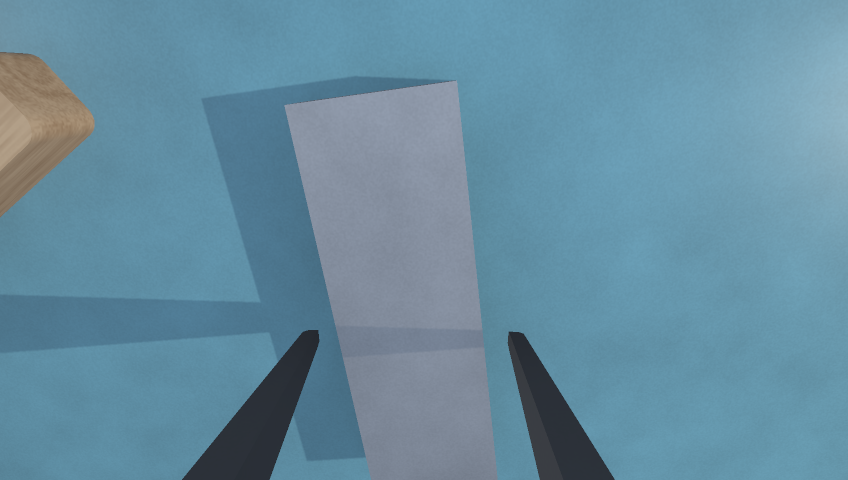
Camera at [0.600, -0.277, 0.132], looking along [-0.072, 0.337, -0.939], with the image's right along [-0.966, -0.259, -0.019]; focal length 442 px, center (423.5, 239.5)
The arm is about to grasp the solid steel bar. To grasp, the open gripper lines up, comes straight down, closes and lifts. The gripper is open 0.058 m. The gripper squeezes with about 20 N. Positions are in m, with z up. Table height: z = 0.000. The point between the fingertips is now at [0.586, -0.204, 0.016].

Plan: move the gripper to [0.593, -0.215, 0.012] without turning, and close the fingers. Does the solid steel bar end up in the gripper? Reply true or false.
true
